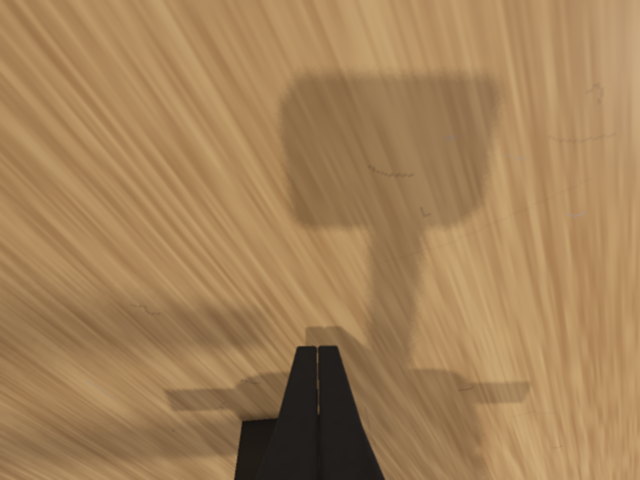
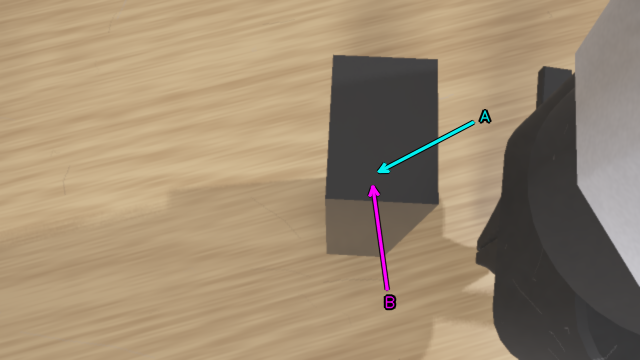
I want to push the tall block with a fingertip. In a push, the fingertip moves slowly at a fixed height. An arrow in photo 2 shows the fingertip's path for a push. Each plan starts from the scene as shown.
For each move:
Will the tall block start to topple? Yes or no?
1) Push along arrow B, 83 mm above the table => Yes
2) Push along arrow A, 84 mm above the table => Yes
